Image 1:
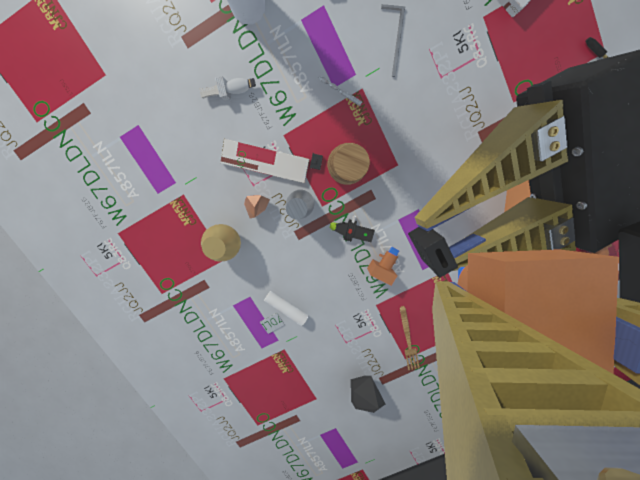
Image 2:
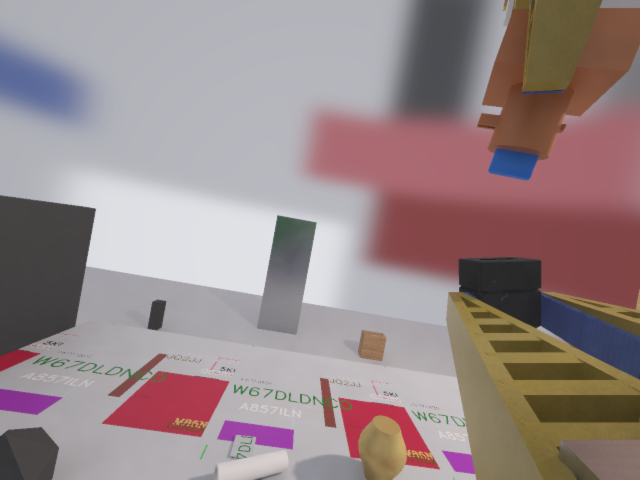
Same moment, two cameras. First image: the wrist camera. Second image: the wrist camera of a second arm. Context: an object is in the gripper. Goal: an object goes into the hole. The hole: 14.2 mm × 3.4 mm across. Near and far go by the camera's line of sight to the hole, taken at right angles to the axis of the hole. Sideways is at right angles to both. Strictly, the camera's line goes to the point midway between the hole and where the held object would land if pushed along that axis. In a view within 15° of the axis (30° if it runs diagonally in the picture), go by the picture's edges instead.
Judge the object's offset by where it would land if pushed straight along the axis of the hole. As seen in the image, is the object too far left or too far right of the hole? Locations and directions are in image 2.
Too far right

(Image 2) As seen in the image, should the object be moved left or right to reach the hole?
Left

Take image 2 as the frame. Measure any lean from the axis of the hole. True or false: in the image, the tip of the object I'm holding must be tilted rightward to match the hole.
True

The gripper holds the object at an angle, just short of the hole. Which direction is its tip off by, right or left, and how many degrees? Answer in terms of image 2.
Left, 18 degrees

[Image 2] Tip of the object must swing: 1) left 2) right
2

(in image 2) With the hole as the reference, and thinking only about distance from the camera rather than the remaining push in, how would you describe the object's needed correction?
Closer to the camera

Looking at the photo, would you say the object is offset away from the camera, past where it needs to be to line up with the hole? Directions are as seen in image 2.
Yes
